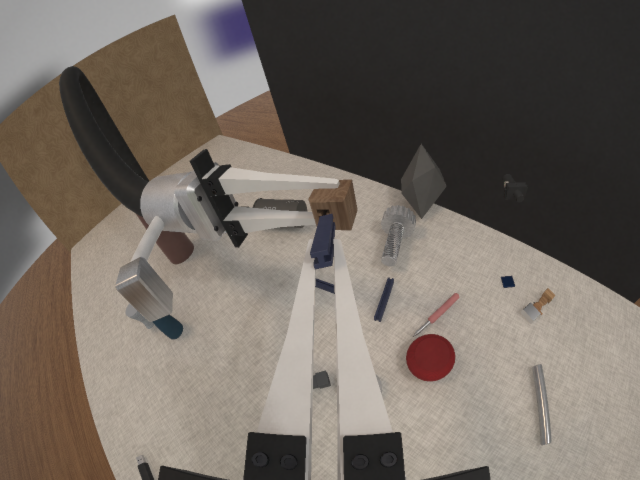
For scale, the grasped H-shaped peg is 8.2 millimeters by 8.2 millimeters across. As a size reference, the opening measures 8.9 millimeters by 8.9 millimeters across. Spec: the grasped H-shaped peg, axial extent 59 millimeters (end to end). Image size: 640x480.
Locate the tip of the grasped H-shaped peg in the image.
[327, 220]
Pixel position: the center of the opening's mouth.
[324, 214]
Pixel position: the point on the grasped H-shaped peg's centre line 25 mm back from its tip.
[325, 234]
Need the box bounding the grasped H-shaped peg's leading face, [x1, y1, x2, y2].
[320, 213, 335, 227]
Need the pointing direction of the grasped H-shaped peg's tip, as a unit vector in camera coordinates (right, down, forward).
[0.08, -0.36, 0.93]
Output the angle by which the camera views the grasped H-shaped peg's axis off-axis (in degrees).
17.2
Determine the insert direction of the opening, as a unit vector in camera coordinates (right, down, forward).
[0.29, -0.69, 0.67]
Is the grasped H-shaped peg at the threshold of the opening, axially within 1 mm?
no
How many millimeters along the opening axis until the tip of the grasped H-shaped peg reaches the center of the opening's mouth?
9 mm
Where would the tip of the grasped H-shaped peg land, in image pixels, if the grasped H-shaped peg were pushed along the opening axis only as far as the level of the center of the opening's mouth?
[331, 211]
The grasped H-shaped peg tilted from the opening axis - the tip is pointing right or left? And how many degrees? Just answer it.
3.4° left
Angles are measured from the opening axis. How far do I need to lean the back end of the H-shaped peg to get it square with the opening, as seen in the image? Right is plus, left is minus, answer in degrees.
-3.4°
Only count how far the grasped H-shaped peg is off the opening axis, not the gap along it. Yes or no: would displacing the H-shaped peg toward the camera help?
No
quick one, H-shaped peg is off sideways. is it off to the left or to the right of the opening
to the right
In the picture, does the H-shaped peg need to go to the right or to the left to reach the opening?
It needs to go to the left.
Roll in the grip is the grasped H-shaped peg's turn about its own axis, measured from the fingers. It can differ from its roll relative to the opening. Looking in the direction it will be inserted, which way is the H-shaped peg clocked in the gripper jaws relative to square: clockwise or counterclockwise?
Counterclockwise
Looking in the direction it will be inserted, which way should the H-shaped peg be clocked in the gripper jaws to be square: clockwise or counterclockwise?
Clockwise
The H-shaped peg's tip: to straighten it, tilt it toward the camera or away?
Toward, by 27.2°.
